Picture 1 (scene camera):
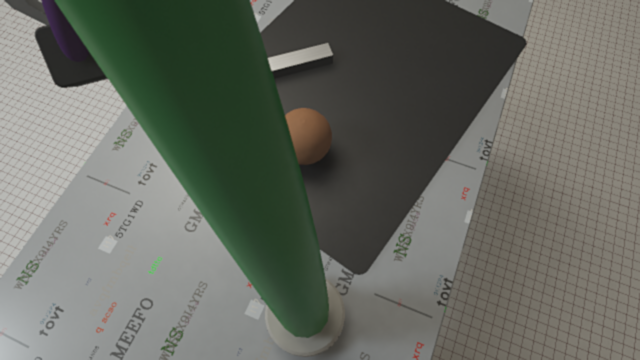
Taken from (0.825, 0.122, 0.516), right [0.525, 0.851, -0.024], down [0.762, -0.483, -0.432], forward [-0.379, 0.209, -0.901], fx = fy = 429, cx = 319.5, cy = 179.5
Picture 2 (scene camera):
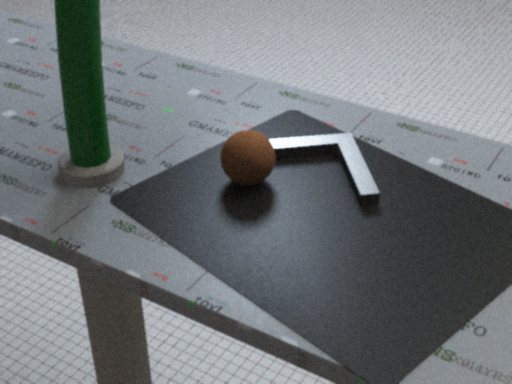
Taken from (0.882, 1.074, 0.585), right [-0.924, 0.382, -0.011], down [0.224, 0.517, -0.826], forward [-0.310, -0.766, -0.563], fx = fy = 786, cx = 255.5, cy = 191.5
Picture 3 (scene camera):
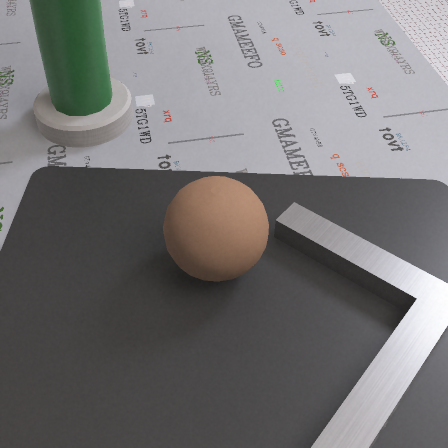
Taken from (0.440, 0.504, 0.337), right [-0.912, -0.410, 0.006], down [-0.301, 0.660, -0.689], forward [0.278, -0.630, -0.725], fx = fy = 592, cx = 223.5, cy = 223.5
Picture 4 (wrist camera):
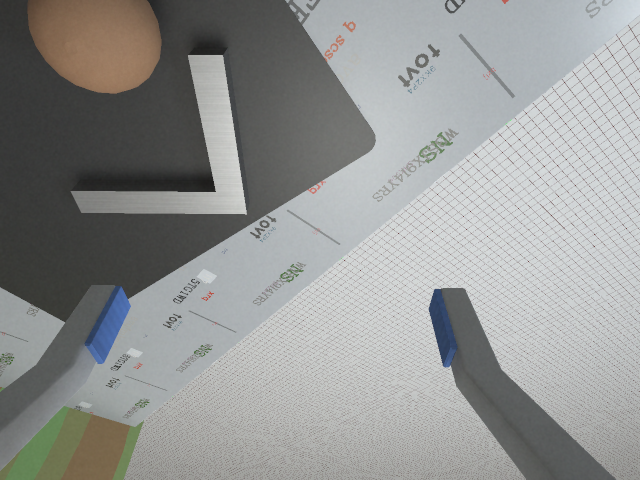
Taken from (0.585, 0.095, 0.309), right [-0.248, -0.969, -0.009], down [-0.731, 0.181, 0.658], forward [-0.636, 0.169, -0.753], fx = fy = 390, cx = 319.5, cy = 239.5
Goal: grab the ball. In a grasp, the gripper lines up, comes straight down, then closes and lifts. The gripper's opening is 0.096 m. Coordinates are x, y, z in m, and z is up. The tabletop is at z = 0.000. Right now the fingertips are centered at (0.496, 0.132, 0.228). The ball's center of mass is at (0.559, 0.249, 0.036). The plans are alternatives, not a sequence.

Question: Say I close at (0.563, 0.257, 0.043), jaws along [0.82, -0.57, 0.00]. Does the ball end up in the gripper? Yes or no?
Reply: Yes

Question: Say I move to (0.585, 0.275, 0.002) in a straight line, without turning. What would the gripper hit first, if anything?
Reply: The ball

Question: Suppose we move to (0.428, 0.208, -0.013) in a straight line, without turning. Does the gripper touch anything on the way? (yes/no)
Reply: yes
